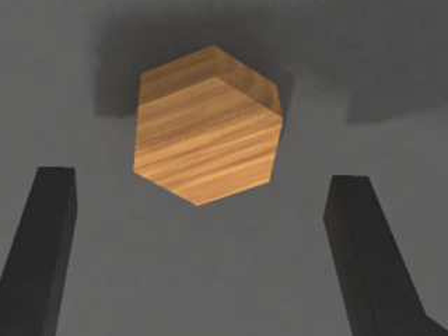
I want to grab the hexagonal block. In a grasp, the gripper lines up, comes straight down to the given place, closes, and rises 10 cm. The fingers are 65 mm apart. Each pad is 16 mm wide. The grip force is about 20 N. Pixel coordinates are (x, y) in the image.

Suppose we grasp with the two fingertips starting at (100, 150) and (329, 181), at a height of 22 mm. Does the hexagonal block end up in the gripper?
No.
